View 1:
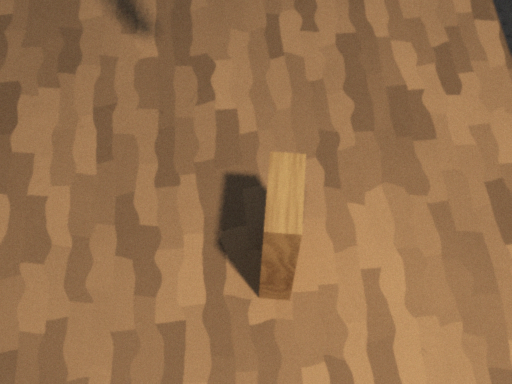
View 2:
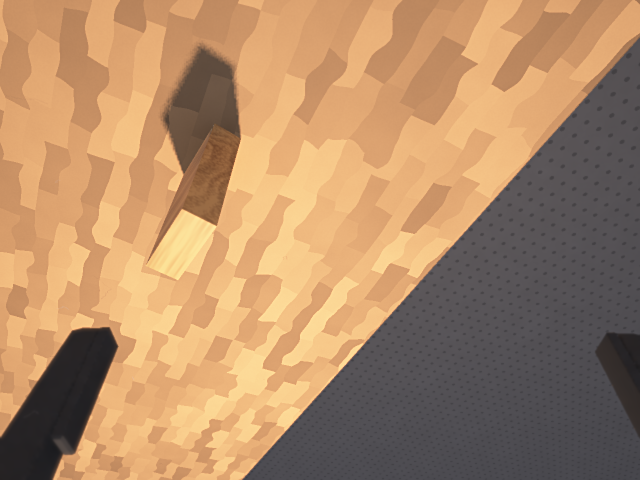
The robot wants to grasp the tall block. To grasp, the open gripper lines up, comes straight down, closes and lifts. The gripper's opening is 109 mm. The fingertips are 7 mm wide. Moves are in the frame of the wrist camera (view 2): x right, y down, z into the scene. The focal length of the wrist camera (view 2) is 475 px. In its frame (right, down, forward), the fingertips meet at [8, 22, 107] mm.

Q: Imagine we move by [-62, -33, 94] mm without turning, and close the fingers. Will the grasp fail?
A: Yes.

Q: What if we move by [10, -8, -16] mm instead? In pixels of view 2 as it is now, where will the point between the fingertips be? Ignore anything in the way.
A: [417, 316]

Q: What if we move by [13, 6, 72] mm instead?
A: [377, 315]
